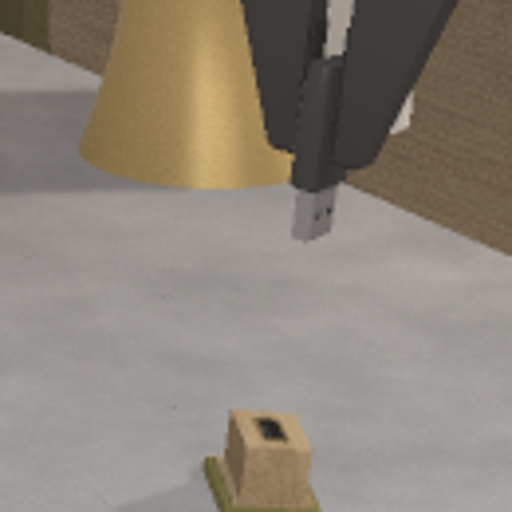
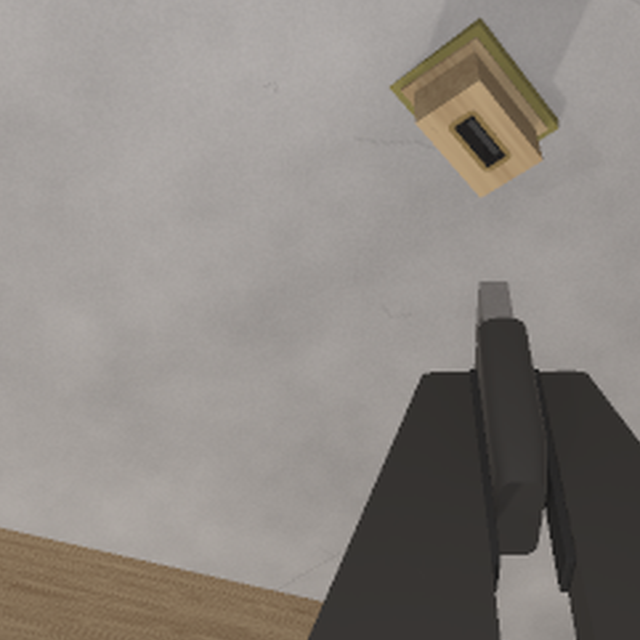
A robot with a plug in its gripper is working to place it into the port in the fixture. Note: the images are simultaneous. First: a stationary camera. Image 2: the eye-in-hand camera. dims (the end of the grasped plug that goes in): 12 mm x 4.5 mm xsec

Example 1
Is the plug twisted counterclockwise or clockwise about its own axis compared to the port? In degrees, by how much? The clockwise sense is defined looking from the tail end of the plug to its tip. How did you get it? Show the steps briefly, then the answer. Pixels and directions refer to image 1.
Across its tip, its midline runs from (302, 232) to (319, 237)
Matched to the port, that would run from (301, 234) to (320, 236)
So it's rolled about 38° clockwise
Final answer: 38 degrees clockwise
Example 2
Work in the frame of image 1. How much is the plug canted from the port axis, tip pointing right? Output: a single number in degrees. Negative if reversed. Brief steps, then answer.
Tip at (311, 235)
30 mm back along its center line: (329, 103)
If it were straight, that would be at (329, 103)
The difference has a component of 0.3 px left
At about 4.54 px/mm, that's 0.3 / 4.54 = 0.1 mm
Its tail end leans asin(0.1 / 30) = 0° that way
Final answer: 0
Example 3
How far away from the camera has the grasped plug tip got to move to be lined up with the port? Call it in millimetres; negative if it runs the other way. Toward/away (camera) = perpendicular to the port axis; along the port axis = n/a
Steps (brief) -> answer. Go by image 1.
Image 1: tip at (311, 235), port at (271, 429)
Image 2: tip at (491, 308), port at (480, 141)
Let g be the gap along the axis, d the offset away from image 1's camera, and s the offset to the right in image 1
s ≈ 2.8 mm
In image 1 it looks 44.9 mm out along the axis: 0.93 g + 0.36 d = 44.9
In image 2 it looks 26.8 mm out along the axis: 0.52 g + 0.83 d + 0.21 s = 26.8
Solving: g = 47.6 mm, d = 1.8 mm
Final answer: -1.8
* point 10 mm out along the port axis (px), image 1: (276, 390)
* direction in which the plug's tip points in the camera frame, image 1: [-0.18, 0.86, 0.48]
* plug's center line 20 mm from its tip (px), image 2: (503, 402)
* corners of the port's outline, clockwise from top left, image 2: (453, 127), (472, 114), (506, 156), (487, 168)
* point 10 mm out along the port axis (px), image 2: (484, 168)
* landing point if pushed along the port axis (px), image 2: (470, 153)
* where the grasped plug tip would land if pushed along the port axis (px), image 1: (283, 428)
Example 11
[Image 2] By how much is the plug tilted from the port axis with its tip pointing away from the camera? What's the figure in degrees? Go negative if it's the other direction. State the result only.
0
